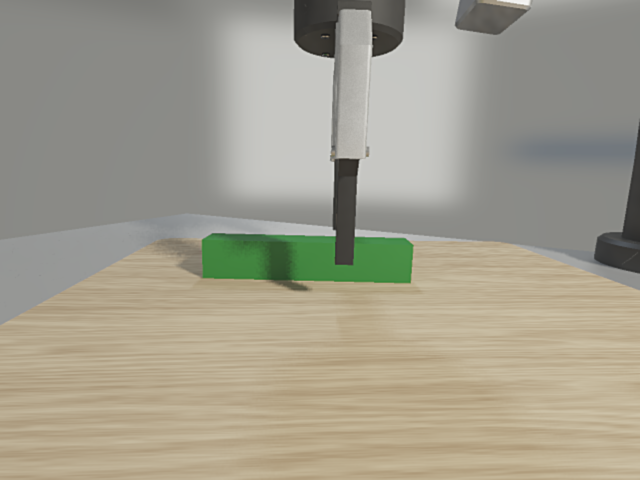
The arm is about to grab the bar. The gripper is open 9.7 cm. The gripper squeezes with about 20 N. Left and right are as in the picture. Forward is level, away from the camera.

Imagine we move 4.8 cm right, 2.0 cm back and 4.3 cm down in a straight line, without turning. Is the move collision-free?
No
